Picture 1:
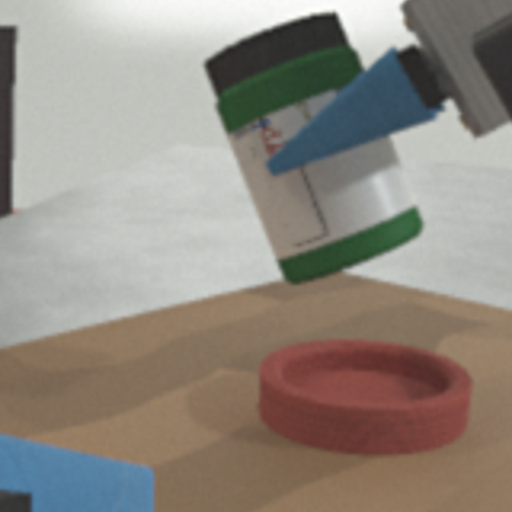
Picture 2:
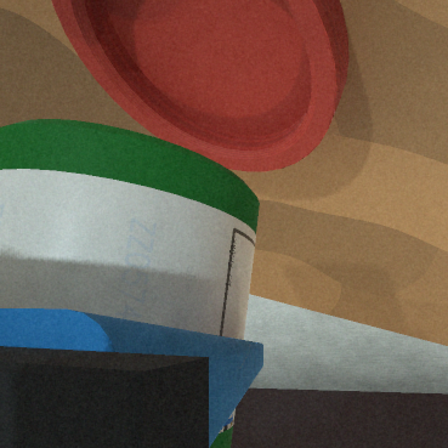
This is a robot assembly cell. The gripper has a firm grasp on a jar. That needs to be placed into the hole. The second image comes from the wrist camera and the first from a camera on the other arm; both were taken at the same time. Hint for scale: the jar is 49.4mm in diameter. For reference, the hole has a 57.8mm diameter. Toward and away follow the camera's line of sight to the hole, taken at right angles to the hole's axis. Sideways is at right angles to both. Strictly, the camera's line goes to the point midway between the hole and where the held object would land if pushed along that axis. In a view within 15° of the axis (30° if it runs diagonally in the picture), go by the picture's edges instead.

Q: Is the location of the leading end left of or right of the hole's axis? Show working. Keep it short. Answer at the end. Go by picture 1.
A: Leading end at (356, 257), hole at (366, 370)
Gap along the axis ≈ 38.2 mm
Pushed straight in, it lands at (348, 368)
Its miss has a component of 17.4 px left
Scale that way ≈ 2.96 px/mm
Offset = 17.4 / 2.96 = 5.9 mm
=> Left
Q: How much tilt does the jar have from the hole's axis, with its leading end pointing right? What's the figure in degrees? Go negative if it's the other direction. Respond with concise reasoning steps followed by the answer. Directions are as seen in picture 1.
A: Leading end at (356, 257)
50 mm back along its center line: (300, 115)
If it were straight, that would be at (367, 105)
The difference has a component of 66.7 px left
At about 3.12 px/mm, that's 66.7 / 3.12 = 21.4 mm
Its rear end leans asin(21.4 / 50) = 25° that way, so its leading end points right
=> 25
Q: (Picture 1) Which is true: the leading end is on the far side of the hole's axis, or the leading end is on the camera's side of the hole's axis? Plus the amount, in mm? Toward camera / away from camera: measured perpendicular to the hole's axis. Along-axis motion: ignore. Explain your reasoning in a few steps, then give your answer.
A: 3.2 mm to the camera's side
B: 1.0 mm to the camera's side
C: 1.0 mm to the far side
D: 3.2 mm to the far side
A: Picture 1: leading end at (356, 257), hole at (366, 370)
Picture 2: leading end at (144, 177), hole at (200, 61)
Let g be the gap along the axis, d the offset away from picture 1's camera, and s the offset to the right in picture 1
s ≈ -5.9 mm
In picture 1 it looks 36.5 mm out along the axis: 0.95 g + 0.32 d = 36.5
In picture 2 it looks 27.0 mm out along the axis: 0.65 g + 0.71 d - 0.26 s = 27.0
Solving: g = 38.1 mm, d = 1.0 mm
=> C
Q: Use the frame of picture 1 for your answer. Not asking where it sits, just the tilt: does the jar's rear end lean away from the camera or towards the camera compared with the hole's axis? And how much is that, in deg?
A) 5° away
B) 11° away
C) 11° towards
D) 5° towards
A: A
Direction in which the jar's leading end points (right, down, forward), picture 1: [0.35, 0.91, 0.22]
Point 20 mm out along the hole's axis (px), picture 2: (165, 105)
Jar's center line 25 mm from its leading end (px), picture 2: (125, 289)
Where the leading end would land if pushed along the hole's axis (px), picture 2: (212, 83)
